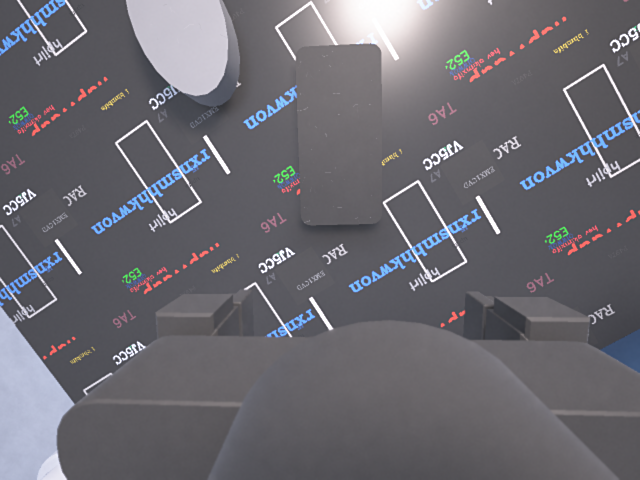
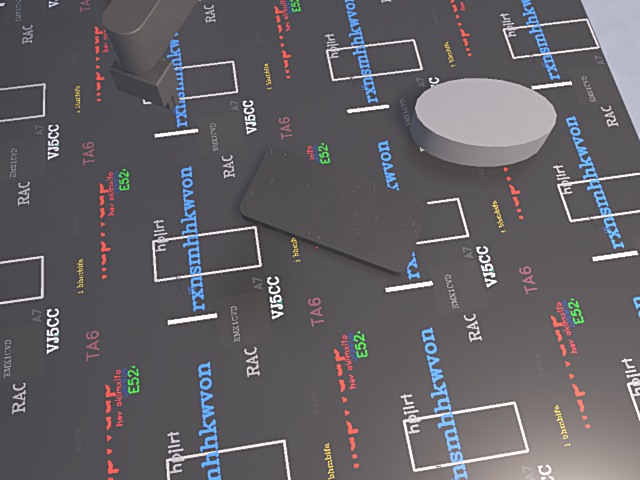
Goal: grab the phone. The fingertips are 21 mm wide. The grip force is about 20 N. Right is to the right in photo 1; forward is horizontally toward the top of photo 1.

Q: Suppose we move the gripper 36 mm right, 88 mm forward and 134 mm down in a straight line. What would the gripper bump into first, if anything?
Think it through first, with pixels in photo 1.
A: Path of the gripper's tip: (357, 316) to (392, 153)
Height above the table: 186 mm to 53 mm
Nothing is in the way.
Answer: Nothing
